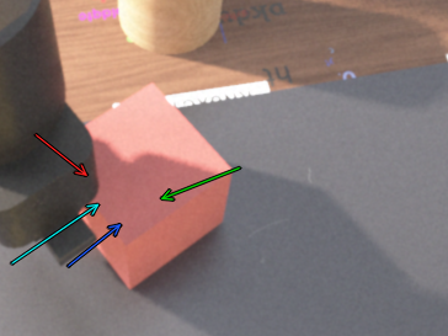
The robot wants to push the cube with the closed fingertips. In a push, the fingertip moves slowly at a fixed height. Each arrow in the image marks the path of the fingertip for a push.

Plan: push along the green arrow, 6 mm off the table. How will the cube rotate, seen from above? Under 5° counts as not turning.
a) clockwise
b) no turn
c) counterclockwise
b
